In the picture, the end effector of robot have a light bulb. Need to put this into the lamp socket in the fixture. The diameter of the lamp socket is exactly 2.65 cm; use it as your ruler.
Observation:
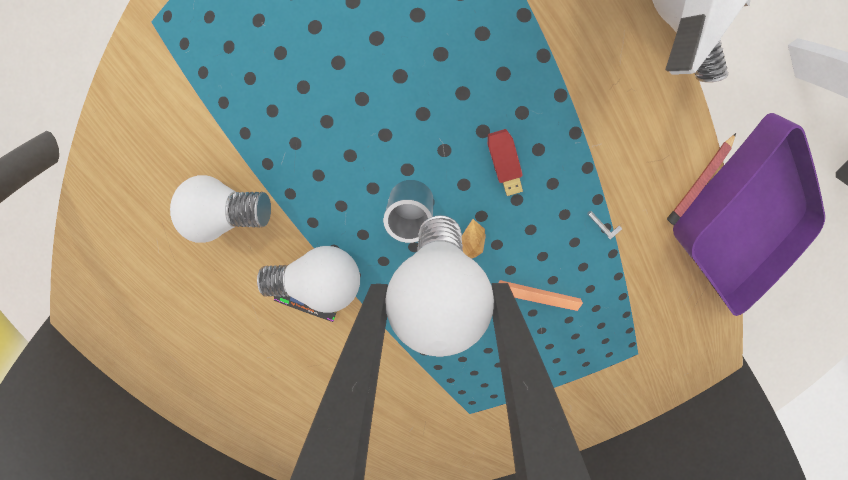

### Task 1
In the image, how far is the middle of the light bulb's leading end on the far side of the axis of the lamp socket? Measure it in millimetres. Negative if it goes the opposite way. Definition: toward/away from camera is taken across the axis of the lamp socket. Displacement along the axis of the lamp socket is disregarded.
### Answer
-4.7

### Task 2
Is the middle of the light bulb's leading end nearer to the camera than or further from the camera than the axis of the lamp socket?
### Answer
nearer

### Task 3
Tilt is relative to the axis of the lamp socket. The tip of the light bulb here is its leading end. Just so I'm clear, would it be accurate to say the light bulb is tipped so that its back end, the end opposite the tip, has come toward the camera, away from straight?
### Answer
No

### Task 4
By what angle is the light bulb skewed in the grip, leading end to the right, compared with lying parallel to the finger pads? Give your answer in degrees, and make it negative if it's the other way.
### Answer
0

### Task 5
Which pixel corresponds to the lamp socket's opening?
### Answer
(408, 221)

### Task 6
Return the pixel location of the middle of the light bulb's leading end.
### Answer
(440, 232)

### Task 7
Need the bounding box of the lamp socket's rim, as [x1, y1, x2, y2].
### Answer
[387, 203, 428, 239]

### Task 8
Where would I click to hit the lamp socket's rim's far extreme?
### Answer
(407, 238)

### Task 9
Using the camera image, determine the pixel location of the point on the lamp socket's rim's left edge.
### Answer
(387, 220)

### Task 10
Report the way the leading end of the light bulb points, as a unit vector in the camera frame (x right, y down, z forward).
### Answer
[0.01, -0.62, 0.79]

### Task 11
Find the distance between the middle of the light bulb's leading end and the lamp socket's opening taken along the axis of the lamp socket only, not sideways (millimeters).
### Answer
17.5 mm

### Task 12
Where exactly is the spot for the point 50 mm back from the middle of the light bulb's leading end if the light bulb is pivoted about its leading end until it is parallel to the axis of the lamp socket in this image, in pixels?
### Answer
(440, 286)

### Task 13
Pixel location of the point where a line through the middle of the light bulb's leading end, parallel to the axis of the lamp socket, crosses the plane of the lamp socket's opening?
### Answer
(440, 217)
